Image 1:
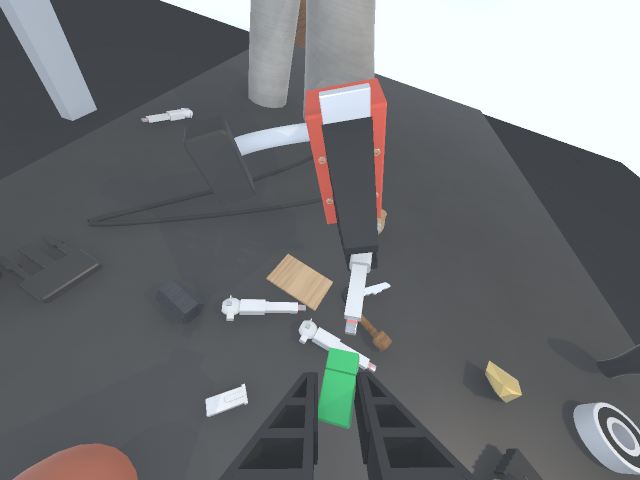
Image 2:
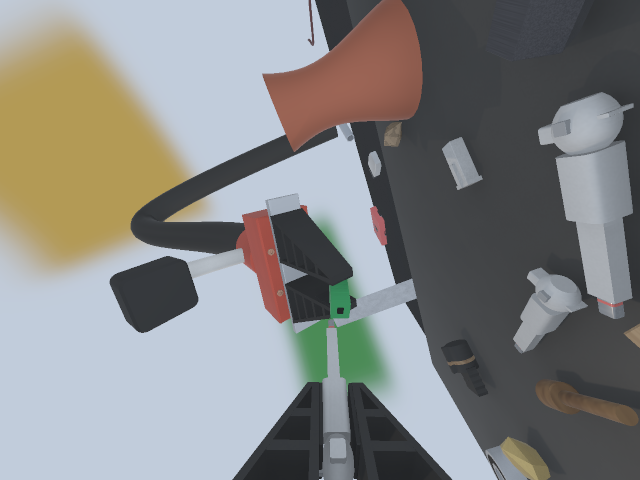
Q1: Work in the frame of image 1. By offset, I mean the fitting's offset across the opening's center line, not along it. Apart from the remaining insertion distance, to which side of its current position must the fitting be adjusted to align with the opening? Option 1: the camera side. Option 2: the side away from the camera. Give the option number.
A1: 2
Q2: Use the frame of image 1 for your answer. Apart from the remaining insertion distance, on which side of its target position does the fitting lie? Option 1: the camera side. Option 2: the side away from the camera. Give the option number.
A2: 1
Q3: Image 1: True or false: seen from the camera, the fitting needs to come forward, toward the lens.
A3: False
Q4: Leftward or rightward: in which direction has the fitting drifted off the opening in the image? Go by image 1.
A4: Rightward
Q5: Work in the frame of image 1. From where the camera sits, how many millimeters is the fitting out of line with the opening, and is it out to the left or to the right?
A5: 0.9 mm, to the right
